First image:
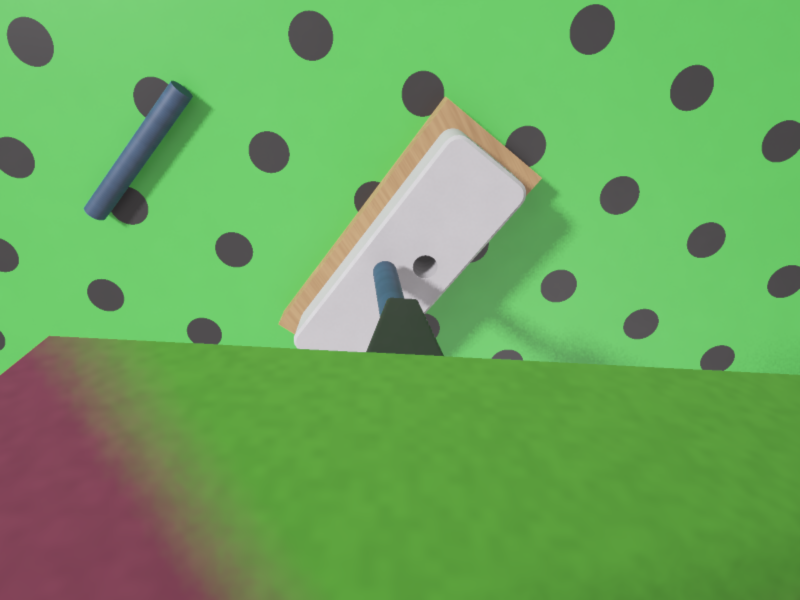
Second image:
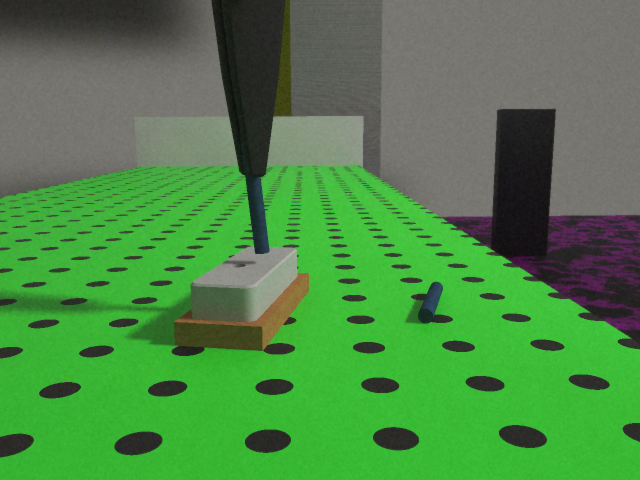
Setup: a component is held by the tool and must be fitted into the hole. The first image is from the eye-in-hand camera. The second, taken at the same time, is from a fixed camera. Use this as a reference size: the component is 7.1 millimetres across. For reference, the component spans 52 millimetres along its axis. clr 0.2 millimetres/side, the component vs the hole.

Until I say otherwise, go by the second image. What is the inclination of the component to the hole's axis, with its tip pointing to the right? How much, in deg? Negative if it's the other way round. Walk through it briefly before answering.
Tip at [262, 252]
30 mm back along its center line: [254, 190]
If it were straight, that would be at [260, 189]
The difference has a component of 6.3 px to the left
At about 2.15 px/mm, that's 6.3 / 2.15 = 2.9 mm
Its tail end leans asin(2.9 / 30) = 6° that way, so its tip points to the right
Answer: 6
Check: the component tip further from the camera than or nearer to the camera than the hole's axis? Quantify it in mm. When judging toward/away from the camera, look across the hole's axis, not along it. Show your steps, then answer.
The second image: tip at [262, 252], hole at [238, 265]
The first image: tip at [384, 272], hole at [425, 266]
Let g be the gap along the axis, d the offset away from the second image's camera, and s the offset to the right in the second image
s ≈ 11.5 mm
In the second image it looks 5.9 mm out along the axis: 0.98 g + 0.22 d = 5.9
In the first image it looks -0.3 mm out along the axis: 0.38 g + 0.8 d - 0.45 s = -0.3
Solving: g = 5.2 mm, d = 3.6 mm
Answer: Further, 3.6 mm
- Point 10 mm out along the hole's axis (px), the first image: [427, 280]
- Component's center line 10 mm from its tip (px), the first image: [387, 286]
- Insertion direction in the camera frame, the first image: [-0.01, -0.43, 0.90]
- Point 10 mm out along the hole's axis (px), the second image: [237, 244]
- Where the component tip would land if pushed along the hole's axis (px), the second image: [262, 263]
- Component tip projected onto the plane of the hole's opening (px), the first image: [385, 265]
